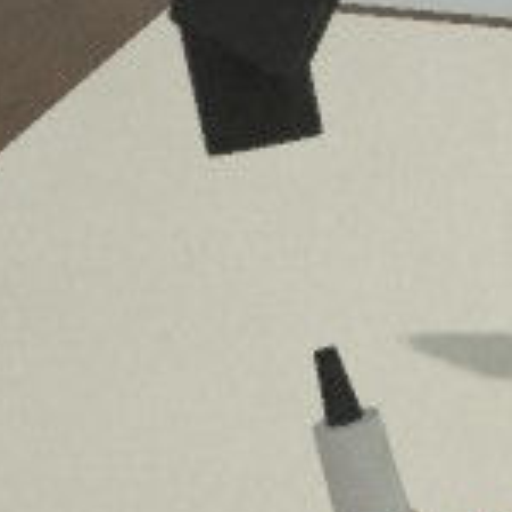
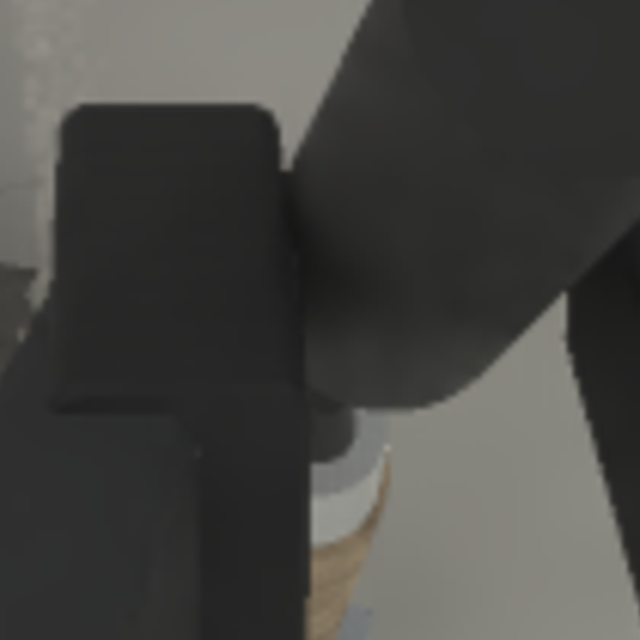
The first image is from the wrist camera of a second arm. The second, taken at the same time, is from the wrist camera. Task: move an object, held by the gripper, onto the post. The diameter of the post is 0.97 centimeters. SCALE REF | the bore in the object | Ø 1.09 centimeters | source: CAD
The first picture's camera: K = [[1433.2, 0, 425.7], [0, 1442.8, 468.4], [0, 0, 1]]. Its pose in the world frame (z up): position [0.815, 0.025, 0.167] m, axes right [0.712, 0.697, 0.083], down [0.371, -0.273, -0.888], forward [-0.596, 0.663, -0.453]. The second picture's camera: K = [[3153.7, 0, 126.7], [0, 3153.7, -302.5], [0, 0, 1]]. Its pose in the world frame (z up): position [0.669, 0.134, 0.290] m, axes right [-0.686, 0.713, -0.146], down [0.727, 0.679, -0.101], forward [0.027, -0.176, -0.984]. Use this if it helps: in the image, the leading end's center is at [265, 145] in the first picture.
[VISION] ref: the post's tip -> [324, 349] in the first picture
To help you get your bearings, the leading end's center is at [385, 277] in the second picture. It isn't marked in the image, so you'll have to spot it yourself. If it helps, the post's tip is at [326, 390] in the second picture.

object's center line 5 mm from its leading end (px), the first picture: [256, 102]
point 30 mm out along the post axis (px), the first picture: [252, 106]
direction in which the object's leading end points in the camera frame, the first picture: [0.19, 0.95, 0.26]
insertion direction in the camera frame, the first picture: [0.26, 0.92, 0.31]
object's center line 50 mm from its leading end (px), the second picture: [567, 21]
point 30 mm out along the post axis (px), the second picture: [360, 252]
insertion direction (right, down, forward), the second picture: [0.00, 0.43, 0.90]
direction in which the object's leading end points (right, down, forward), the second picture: [-0.06, 0.36, 0.93]
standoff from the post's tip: 25 mm
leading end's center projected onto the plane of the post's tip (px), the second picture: [354, 389]
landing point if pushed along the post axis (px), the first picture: [325, 346]

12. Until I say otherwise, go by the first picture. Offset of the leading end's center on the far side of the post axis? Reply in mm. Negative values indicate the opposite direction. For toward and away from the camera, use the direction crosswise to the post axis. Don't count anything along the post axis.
+2

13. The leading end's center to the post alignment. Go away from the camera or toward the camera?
toward

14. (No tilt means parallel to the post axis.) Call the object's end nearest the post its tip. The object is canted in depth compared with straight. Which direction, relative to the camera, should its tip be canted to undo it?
Away from the camera

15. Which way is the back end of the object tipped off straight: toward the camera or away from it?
The back end is tipped away from the camera.

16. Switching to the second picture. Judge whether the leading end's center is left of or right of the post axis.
right

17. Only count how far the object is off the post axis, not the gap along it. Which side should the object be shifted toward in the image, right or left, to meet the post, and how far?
Left, 2 mm
